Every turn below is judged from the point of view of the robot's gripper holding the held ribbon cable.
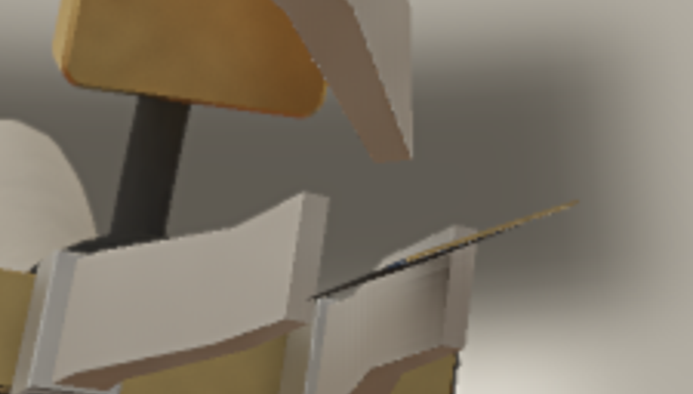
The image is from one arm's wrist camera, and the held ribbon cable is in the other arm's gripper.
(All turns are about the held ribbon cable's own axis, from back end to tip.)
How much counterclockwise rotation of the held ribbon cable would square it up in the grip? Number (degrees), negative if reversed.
28
